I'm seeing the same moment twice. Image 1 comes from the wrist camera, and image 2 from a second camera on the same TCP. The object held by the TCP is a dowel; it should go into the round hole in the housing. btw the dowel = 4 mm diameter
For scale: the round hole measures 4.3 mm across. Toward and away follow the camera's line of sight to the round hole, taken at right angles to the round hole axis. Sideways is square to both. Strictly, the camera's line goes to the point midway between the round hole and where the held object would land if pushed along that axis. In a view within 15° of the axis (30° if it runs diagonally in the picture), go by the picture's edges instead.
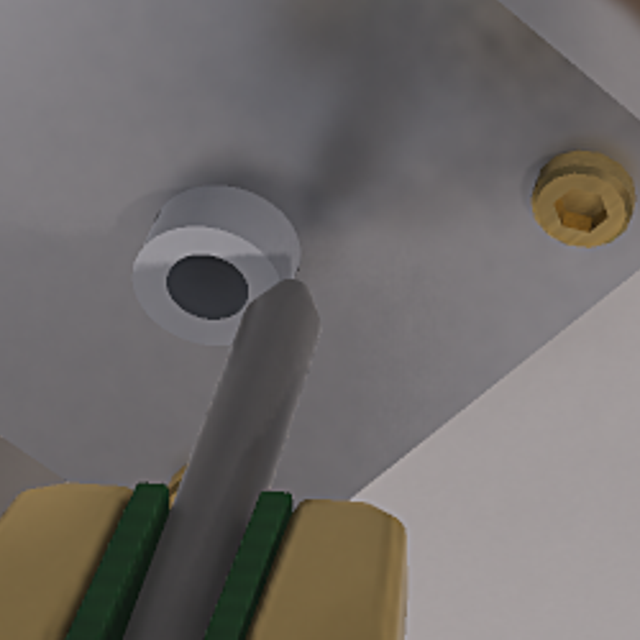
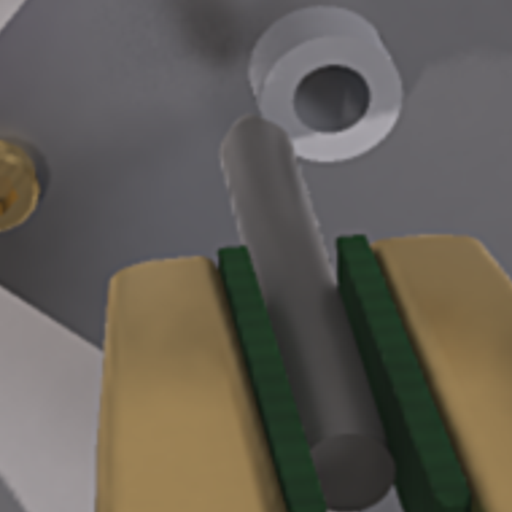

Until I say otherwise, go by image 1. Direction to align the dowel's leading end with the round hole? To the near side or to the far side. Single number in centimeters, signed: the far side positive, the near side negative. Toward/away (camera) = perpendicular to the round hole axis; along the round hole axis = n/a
0.26
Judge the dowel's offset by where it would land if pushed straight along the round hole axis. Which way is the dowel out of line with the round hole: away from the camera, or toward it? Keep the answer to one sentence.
It is out of line toward the camera.
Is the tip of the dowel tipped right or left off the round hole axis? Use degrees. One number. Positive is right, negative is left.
-2
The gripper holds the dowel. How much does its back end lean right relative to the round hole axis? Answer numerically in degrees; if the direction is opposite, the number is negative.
2
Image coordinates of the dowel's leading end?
[292, 294]
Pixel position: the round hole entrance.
[207, 287]
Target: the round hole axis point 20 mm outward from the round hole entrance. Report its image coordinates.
[80, 562]
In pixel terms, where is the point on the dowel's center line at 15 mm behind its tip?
[221, 498]
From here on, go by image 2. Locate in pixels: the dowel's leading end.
[250, 130]
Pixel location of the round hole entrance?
[331, 99]
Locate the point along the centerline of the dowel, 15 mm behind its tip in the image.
[293, 283]
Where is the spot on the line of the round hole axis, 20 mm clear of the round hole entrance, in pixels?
[423, 308]
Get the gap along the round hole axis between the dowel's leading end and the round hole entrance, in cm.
0.11
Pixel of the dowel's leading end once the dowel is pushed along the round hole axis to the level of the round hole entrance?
[246, 120]
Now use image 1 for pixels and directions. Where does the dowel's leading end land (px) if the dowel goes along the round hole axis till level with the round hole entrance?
[297, 281]
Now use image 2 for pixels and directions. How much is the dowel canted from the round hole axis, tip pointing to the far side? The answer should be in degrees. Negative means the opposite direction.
1
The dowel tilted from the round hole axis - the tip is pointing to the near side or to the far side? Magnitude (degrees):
1° to the far side
